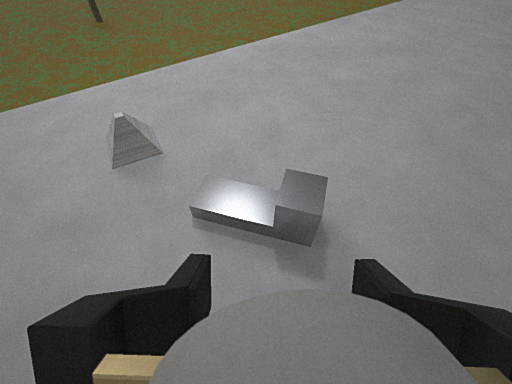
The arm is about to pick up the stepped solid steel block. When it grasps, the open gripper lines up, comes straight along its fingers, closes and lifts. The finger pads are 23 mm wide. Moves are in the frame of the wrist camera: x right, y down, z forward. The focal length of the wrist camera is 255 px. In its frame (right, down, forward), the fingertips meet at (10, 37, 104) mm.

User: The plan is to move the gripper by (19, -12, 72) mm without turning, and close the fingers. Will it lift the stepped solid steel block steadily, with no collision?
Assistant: Yes.
